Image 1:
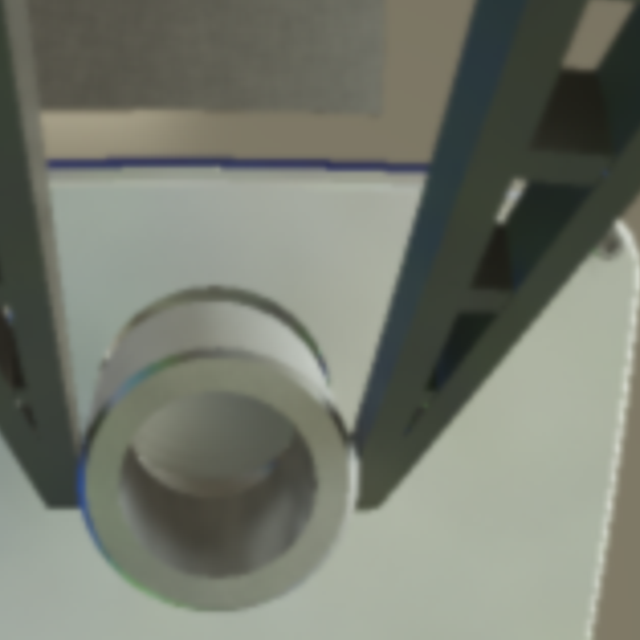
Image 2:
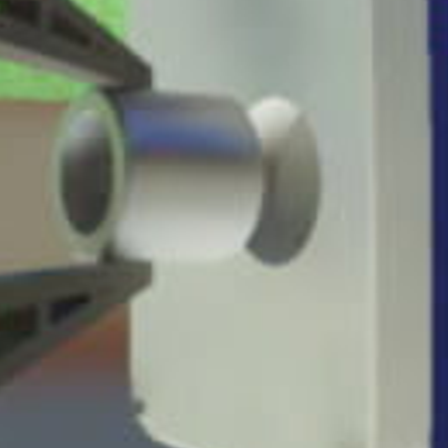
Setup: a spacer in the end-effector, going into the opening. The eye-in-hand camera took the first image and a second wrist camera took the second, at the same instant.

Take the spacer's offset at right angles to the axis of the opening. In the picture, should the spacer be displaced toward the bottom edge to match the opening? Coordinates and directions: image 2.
Yes
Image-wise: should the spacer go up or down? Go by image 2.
Down
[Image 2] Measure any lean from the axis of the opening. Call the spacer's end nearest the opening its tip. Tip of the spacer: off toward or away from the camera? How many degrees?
Away, 2°
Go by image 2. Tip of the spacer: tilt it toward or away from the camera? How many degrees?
Toward, 2°
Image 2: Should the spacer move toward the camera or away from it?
away
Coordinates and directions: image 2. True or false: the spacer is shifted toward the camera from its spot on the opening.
True
